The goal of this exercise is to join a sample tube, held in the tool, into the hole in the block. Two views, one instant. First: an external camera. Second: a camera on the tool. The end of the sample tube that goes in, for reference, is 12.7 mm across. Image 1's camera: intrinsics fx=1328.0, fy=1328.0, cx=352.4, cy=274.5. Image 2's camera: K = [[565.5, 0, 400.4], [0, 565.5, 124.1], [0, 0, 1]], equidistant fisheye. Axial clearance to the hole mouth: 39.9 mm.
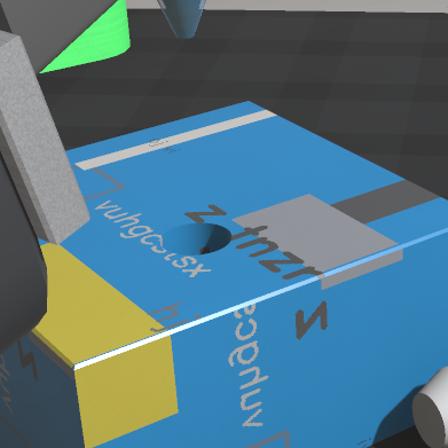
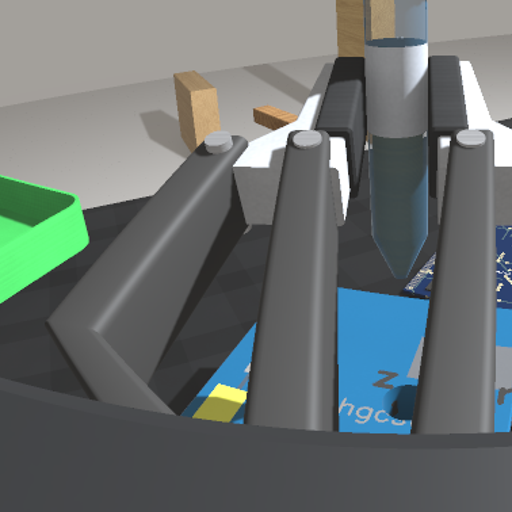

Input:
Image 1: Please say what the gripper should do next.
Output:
Move the sample tube 1.2 mm left and 2.9 mm to the near side. Then guide it straight in.
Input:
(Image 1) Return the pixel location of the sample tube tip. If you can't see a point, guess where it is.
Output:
[185, 35]
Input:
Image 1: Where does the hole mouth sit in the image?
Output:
[195, 238]
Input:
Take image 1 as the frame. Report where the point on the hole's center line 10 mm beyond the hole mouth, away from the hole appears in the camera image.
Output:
[191, 191]
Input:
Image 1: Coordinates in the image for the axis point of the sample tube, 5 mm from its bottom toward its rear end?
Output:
[182, 9]
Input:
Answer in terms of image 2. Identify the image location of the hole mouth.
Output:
[408, 402]
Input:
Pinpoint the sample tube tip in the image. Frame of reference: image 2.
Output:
[400, 275]
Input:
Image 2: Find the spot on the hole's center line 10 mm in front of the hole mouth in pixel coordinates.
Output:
[407, 376]
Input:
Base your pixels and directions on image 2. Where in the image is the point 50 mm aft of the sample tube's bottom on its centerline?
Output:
[396, 65]
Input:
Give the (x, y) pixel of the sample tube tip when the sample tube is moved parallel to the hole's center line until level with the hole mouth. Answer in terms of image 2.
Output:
[403, 395]
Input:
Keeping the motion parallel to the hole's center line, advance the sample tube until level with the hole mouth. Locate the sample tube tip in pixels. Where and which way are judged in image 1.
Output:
[201, 231]
